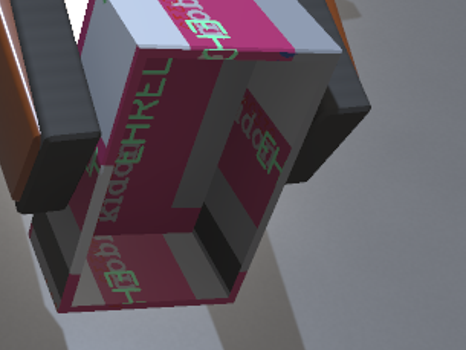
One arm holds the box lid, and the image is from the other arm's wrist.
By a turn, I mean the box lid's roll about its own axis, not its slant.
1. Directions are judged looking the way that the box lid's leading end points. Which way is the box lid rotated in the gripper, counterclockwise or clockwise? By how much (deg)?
counterclockwise, 6.4°
